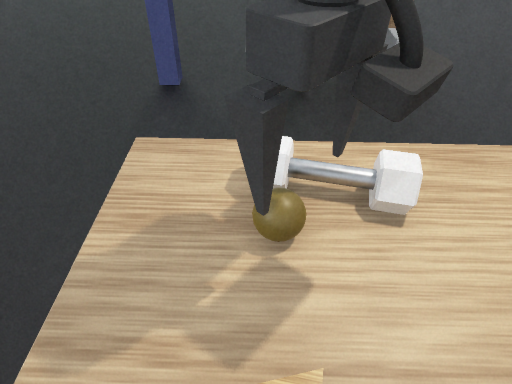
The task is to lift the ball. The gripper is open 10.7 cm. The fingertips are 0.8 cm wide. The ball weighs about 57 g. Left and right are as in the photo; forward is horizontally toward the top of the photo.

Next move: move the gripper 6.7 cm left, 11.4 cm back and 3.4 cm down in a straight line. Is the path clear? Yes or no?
Yes
